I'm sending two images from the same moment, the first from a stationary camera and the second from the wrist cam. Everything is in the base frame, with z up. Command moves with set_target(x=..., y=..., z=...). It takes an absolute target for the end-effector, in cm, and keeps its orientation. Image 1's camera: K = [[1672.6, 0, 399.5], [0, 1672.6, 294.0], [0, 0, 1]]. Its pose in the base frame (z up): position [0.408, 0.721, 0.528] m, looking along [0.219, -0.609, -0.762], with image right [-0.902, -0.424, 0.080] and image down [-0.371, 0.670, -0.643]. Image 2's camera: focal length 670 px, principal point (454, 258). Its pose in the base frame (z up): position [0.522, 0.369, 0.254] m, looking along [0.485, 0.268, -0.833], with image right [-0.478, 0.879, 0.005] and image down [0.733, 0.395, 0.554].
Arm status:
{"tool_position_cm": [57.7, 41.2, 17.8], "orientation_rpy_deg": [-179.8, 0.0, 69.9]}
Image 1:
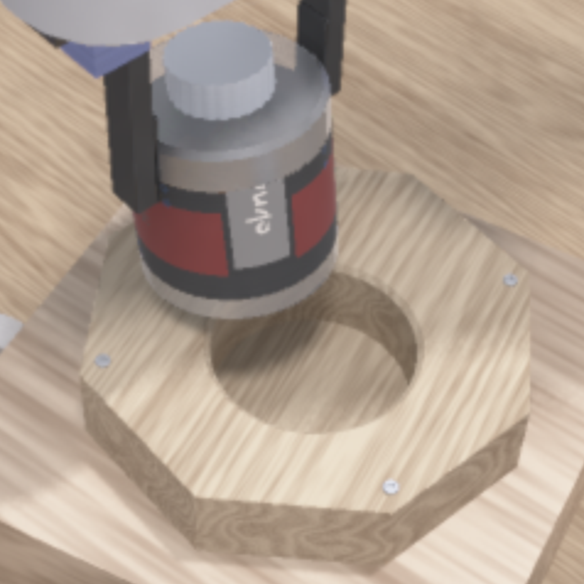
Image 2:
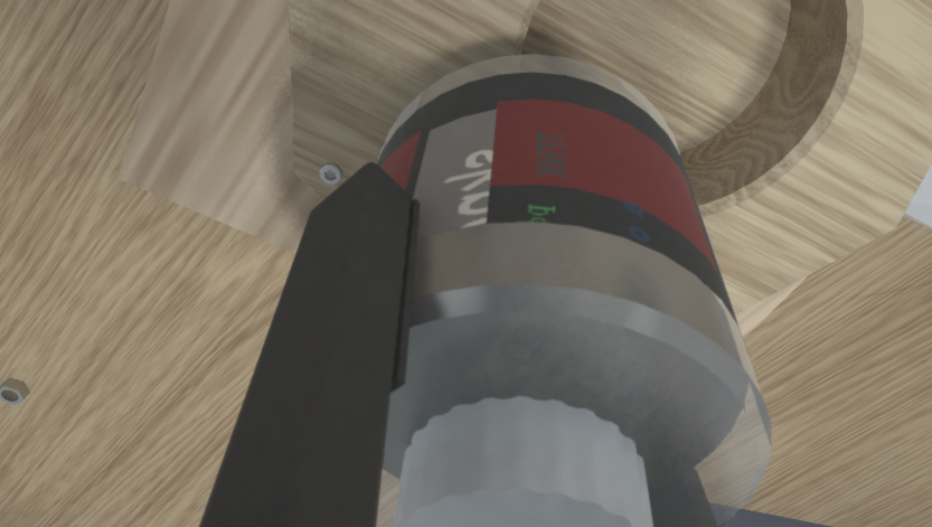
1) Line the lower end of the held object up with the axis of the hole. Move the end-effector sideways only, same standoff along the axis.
set_target(x=54.3, y=42.8, z=17.8)
